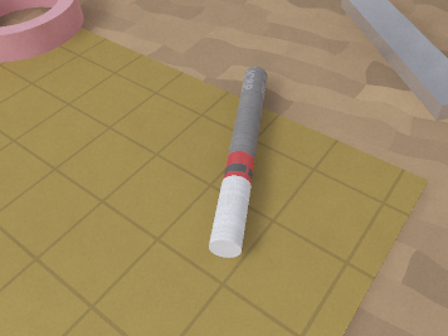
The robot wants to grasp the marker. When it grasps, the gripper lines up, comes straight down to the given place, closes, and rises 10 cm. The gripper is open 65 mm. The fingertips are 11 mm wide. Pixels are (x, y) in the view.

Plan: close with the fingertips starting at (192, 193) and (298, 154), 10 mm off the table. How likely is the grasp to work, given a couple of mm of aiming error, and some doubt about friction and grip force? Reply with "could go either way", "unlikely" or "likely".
could go either way
